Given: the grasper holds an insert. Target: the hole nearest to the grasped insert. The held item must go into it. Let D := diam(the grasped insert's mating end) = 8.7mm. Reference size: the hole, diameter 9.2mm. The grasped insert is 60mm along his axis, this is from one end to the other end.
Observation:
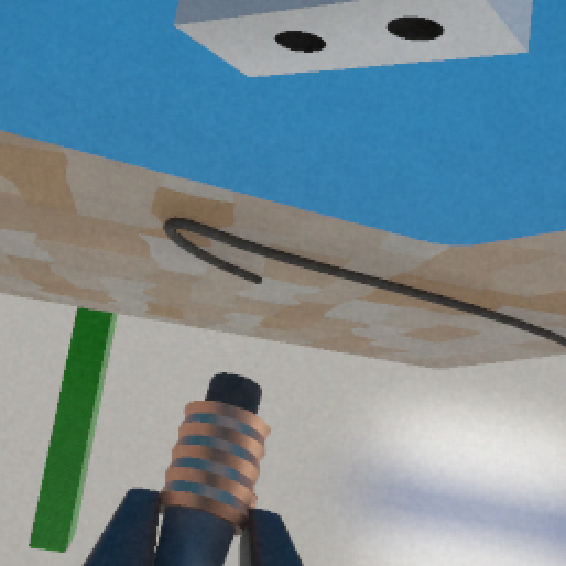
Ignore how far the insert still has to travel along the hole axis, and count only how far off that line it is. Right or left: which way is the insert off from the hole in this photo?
It's off to the left.
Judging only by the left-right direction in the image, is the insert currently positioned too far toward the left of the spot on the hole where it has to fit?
Yes
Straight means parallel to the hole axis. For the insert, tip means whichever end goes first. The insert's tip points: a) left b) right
b
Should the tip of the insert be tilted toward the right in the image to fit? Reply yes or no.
no
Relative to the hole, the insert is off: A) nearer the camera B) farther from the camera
B
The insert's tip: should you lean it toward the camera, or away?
toward
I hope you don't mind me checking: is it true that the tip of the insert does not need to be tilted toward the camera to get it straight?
No
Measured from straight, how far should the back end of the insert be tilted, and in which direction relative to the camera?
20°, away from the camera
